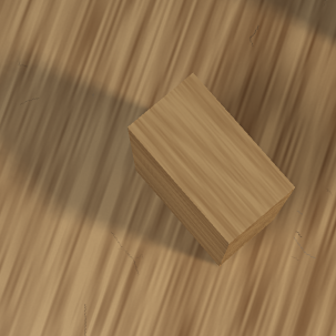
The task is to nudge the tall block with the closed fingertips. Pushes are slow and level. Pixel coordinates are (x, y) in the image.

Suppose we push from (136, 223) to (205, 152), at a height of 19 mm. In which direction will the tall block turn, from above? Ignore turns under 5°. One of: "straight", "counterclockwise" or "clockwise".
clockwise
